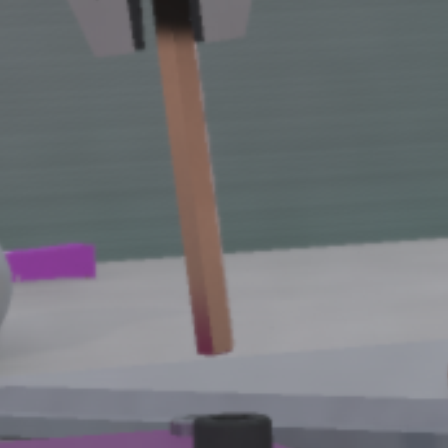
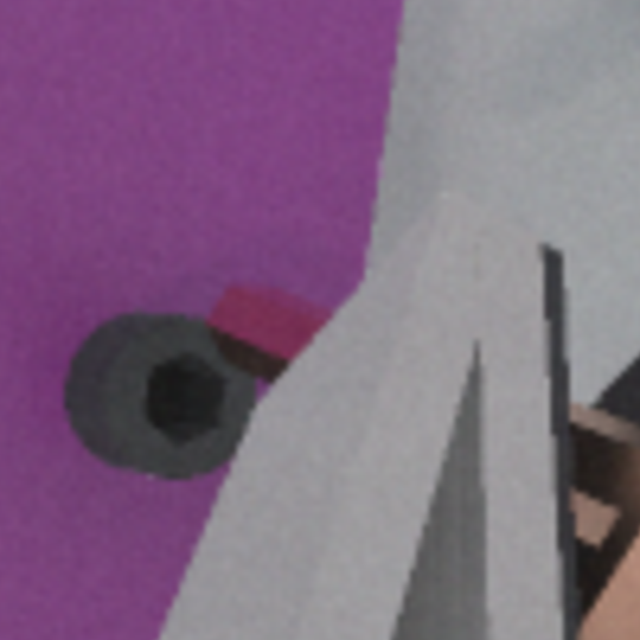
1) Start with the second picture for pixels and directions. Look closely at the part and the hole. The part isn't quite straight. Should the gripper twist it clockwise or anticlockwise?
anticlockwise

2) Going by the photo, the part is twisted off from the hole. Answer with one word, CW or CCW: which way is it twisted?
CW

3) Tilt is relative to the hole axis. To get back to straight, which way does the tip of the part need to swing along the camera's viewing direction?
Toward the camera

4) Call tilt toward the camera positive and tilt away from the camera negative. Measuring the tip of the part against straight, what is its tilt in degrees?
-8°

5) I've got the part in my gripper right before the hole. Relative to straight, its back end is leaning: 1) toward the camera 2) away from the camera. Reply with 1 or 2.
1

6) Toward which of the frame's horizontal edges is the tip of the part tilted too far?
Toward the top edge

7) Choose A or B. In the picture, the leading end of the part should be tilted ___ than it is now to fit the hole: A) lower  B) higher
A

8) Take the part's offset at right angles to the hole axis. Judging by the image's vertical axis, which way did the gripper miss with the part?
Up
